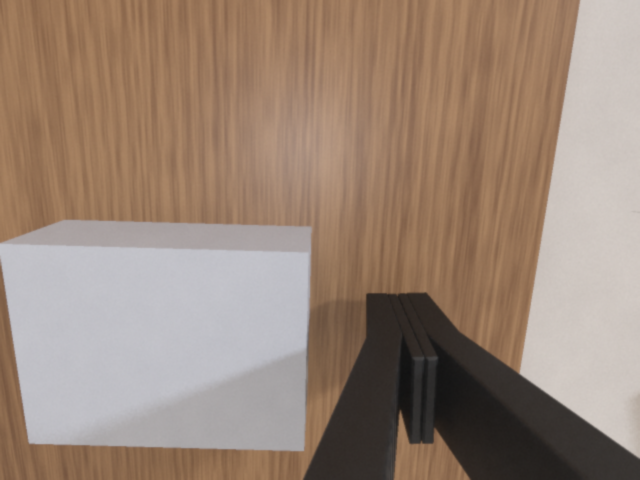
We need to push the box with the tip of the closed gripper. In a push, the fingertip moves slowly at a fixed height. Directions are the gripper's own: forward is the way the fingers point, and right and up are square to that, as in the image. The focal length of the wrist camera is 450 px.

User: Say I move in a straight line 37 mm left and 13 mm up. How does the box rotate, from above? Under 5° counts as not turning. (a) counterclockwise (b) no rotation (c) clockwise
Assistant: a

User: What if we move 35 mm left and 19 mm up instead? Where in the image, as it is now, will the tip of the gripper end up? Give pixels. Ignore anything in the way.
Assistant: [267, 265]

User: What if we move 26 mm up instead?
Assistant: [398, 237]

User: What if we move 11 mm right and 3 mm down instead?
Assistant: [433, 335]

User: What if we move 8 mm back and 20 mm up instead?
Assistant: [402, 267]

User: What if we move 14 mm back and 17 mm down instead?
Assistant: [403, 409]
